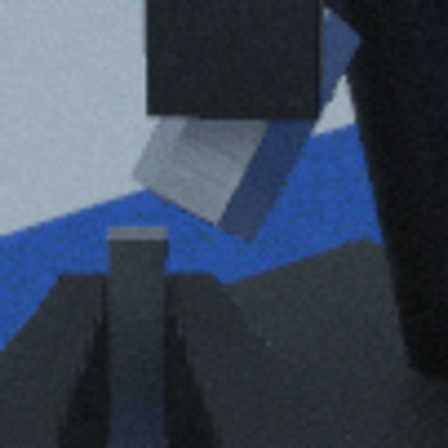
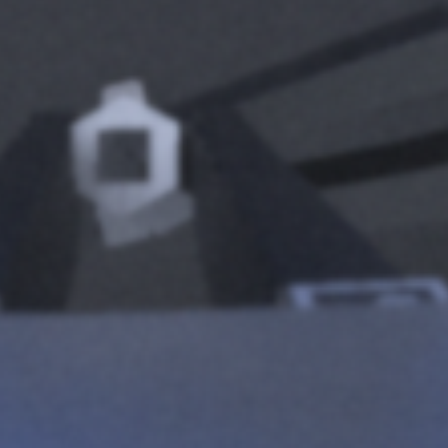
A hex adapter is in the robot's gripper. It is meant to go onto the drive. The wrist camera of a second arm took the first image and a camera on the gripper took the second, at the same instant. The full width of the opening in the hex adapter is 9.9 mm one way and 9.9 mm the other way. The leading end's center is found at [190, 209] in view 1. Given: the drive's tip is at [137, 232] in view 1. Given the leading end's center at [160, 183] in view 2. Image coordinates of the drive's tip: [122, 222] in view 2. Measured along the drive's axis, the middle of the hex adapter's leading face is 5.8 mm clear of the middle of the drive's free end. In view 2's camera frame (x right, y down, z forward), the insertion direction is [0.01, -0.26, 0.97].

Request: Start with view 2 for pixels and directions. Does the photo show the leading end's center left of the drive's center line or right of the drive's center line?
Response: Right
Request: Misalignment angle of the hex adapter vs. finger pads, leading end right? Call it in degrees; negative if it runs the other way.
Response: 12
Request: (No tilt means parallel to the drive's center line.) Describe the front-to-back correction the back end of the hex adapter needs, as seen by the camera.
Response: Leaning away from the camera
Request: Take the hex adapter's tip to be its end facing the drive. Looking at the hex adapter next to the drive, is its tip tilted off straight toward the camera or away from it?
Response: Its tip is tilted off away from the camera.
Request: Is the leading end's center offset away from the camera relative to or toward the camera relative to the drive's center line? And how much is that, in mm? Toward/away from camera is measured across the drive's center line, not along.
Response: Toward, 10.2 mm
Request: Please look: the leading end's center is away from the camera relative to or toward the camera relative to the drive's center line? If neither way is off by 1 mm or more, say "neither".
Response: Toward
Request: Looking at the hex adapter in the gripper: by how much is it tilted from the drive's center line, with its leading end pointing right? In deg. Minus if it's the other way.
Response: 11
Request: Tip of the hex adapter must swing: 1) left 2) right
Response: 1
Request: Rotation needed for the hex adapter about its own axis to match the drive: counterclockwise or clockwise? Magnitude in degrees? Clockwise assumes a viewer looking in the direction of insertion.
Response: Counterclockwise, 13°
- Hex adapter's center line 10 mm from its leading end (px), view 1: [221, 151]
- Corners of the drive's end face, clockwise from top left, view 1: [108, 225], [166, 225], [167, 238], [107, 238]
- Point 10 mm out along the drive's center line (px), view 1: [137, 171]
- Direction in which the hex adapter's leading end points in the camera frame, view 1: [-0.46, 0.87, 0.15]
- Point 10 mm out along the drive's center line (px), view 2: [122, 238]
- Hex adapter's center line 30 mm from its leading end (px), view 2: [129, 160]
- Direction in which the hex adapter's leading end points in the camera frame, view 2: [0.23, 0.17, 0.96]
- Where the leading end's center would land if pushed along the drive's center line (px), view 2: [159, 175]
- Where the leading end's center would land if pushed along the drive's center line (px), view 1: [190, 247]
